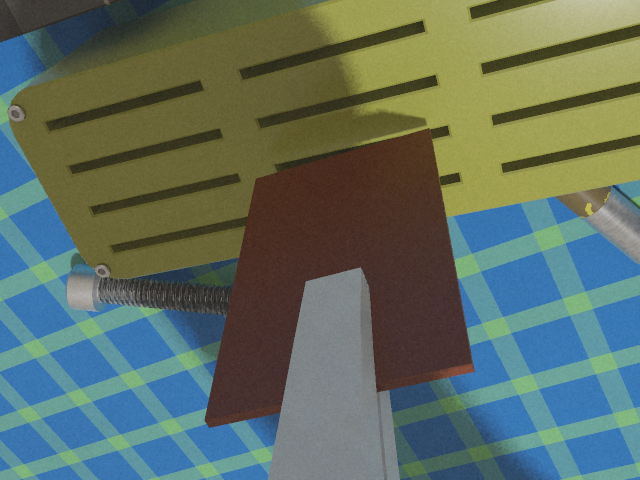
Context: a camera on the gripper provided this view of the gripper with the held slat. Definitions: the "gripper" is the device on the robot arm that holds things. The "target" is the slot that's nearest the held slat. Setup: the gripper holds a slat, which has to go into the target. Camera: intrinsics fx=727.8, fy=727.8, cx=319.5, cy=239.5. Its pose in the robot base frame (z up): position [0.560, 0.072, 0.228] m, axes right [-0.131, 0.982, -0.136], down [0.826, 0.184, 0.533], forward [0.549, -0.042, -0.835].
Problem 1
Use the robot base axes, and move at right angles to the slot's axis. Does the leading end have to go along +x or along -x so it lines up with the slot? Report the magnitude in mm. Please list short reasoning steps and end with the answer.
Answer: Move right ≈ 4.2 mm, along [0.05, 1.00, 0.00]
Move farther from the camera ≈ 0.5 mm, along [1.00, -0.05, 0.00]
x: 4.2 × 0.05 + 0.5 × 1.0 = 0.7 mm
=> +x, 0.7 mm
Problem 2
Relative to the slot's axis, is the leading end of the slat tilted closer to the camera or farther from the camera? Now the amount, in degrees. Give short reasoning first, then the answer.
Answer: Leading end at (341, 156)
30 mm back along its center line: (339, 223)
If it were straight, that would be at (326, 216)
The difference has a component of 4.5 px farther from the camera
At about 3.86 px/mm, that's 4.5 / 3.86 = 1.2 mm
Its rear end leans asin(1.2 / 30) = 2° that way, so its leading end points closer to the camera
=> Closer, 2°
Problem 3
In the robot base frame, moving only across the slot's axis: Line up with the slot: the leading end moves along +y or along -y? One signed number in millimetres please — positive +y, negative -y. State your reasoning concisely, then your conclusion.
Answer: Move right ≈ 4.2 mm, along [0.05, 1.00, 0.00]
Move farther from the camera ≈ 0.5 mm, along [1.00, -0.05, 0.00]
y: 4.2 × 1.0 + 0.5 × -0.05 = 4.2 mm
=> 4.2
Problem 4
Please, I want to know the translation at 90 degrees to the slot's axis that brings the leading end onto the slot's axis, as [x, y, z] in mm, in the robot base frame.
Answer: [0.7, 4.2, 0.0]
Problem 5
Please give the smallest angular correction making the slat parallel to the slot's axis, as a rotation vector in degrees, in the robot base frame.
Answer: [6, -3, 0]
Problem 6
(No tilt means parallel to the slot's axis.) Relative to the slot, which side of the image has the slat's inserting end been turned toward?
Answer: Left
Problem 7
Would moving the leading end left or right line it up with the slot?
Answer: Right
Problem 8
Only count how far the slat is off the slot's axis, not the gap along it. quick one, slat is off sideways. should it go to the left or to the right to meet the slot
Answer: to the right
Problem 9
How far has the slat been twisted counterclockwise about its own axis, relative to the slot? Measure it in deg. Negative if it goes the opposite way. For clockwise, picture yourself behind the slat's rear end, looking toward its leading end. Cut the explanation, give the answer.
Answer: 2
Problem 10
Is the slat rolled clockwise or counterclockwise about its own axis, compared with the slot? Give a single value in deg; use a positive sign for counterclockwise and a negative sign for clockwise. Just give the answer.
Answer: 2
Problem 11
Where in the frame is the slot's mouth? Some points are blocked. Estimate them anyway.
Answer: (359, 151)
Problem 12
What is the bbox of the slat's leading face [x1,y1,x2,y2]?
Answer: [255, 127, 431, 184]
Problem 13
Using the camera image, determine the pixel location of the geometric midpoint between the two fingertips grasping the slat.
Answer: (343, 292)
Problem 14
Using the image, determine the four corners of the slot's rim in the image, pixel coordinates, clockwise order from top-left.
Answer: (274, 165), (447, 126), (449, 136), (277, 174)
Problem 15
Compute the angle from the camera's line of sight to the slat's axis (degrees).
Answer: 29°
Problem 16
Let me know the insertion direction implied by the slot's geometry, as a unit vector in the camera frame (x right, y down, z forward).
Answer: [0.14, -0.53, 0.83]
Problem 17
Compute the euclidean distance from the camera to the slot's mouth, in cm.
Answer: 19.3 cm
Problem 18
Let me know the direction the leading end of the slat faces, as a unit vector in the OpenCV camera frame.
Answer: [0.04, -0.59, 0.81]
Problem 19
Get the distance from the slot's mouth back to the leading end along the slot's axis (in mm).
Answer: 6.4 mm
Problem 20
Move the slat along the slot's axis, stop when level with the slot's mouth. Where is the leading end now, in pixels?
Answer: (344, 146)
